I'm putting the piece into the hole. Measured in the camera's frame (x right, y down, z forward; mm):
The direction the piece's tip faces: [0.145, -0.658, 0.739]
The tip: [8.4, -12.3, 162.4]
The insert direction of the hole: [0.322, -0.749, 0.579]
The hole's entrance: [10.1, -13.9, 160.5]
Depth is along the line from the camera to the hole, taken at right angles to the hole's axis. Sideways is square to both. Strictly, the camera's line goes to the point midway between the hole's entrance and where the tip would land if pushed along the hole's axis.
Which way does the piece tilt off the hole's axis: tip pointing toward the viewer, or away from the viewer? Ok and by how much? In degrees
Away, 13°

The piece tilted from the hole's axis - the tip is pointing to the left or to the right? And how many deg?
Left, 8°

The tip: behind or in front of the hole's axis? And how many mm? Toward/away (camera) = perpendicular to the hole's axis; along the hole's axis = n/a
Behind, 2.8 mm

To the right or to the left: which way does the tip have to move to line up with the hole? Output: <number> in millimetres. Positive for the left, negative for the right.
-1.0
